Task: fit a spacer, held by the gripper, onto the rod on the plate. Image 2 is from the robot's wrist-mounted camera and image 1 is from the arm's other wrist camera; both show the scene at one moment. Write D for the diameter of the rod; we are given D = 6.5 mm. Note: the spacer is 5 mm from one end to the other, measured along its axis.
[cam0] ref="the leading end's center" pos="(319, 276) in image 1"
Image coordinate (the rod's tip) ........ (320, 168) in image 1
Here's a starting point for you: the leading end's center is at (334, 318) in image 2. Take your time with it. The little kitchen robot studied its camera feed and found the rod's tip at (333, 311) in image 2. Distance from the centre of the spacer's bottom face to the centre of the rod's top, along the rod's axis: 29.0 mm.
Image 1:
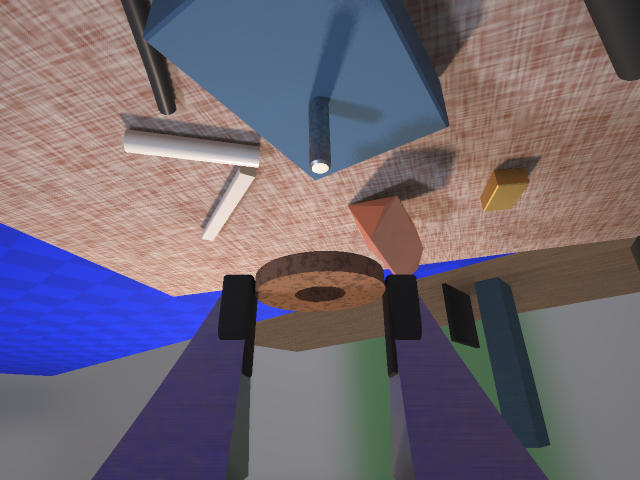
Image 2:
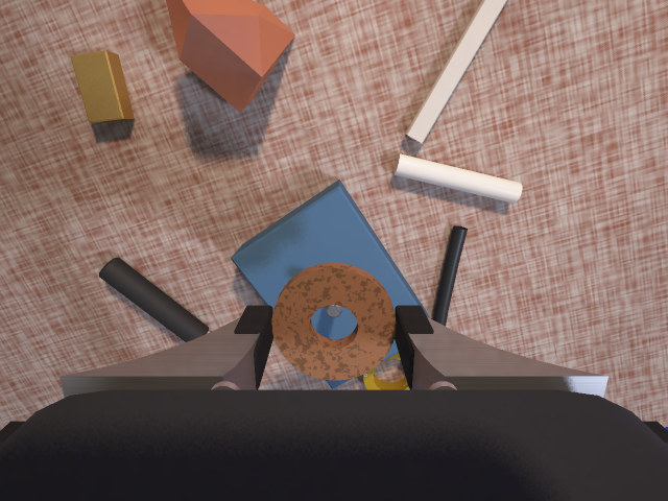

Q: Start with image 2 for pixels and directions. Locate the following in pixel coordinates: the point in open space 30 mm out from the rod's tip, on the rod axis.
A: (331, 354)

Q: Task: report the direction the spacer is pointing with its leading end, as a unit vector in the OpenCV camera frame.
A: [0.04, -0.30, 0.95]

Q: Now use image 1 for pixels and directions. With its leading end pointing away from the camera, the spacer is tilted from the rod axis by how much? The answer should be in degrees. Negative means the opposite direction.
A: 0

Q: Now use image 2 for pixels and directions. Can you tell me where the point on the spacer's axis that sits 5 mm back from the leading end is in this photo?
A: (333, 326)

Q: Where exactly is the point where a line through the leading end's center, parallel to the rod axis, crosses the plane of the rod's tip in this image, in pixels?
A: (335, 282)

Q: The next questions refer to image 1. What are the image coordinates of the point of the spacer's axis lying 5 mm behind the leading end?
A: (320, 293)

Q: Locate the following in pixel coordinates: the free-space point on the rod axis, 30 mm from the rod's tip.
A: (322, 264)

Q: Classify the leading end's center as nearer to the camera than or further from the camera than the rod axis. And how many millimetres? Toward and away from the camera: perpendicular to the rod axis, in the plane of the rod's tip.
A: 11.6 mm further

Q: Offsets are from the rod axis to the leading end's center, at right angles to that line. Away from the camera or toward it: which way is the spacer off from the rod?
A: away

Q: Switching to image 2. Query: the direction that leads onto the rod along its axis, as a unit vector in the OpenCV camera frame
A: [0.02, -0.30, 0.96]

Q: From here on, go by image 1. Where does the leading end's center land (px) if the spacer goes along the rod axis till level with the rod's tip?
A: (317, 190)
